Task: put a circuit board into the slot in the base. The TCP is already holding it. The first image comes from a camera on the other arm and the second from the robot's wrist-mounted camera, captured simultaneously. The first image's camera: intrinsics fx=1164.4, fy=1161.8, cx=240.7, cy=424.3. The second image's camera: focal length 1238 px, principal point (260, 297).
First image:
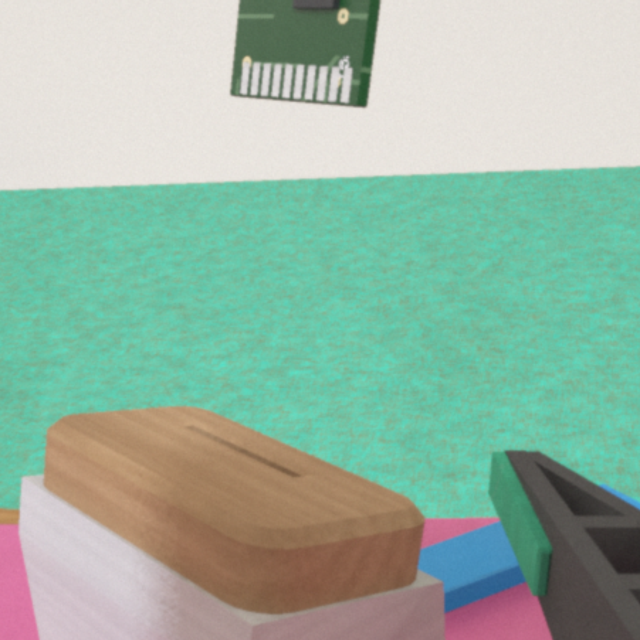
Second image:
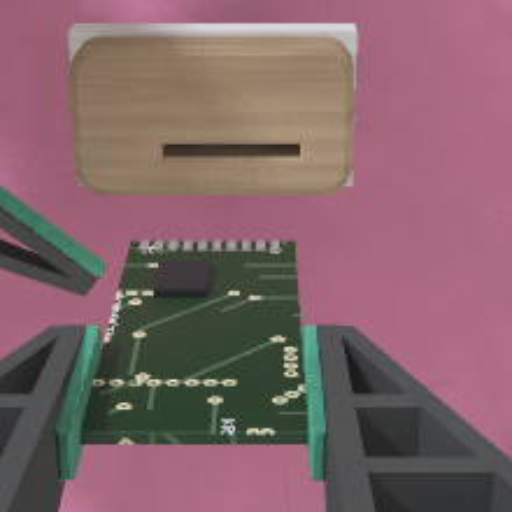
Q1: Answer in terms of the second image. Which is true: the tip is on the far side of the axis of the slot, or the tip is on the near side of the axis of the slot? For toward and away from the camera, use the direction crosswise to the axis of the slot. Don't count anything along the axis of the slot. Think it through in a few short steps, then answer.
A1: The second image: tip at (213, 245), slot at (231, 151)
The first image: tip at (294, 101), slot at (241, 446)
Let g be the gap along the axis, d the offset away from the second image's camera, and s the offset to the right in the second image
s ≈ -1.5 mm
In the second image it looks 13.2 mm out along the axis: 0.29 g + 0.96 d + 0.01 s = 13.2
In the first image it looks 40.1 mm out along the axis: 0.96 g + 0.15 d + 0.23 s = 40.1
Solving: g = 42.0 mm, d = 1.1 mm
Answer: Far side

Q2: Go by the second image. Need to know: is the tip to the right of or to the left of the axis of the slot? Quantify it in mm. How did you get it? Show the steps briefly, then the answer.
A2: Tip at (213, 245), slot at (231, 151)
Gap along the axis ≈ 41.8 mm
Pushed straight in, it lands at (221, 157)
Its miss has a component of 8.7 px left
Scale that way ≈ 5.88 px/mm
Offset = 8.7 / 5.88 = 1.5 mm
Answer: Left, 1.5 mm
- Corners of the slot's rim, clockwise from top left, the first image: (180, 422), (194, 421), (308, 473), (294, 475)
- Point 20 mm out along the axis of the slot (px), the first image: (258, 287)
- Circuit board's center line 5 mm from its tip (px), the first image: (299, 56)
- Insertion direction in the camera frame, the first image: [-0.10, 0.96, 0.25]
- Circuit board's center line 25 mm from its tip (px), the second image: (205, 320)
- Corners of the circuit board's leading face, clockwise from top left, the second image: (131, 240), (294, 240), (294, 251), (131, 251)
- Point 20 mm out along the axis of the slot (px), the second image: (228, 189)
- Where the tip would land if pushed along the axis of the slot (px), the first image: (255, 449)

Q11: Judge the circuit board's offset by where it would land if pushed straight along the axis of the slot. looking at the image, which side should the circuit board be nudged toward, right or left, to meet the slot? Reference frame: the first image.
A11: left
